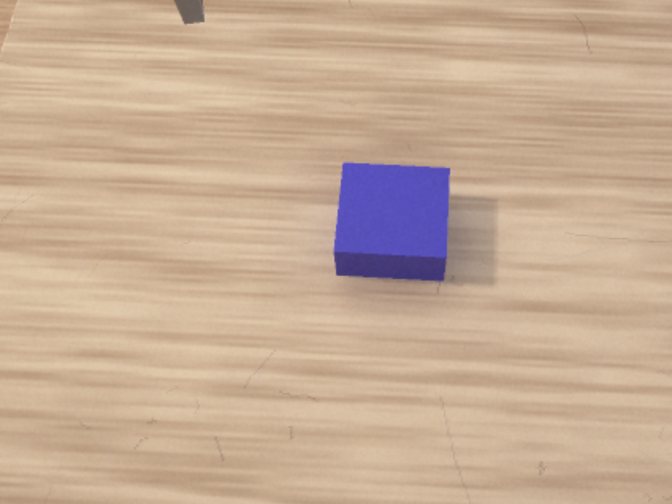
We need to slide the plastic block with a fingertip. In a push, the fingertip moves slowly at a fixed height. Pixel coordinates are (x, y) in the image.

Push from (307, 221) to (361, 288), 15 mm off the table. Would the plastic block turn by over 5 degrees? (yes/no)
yes
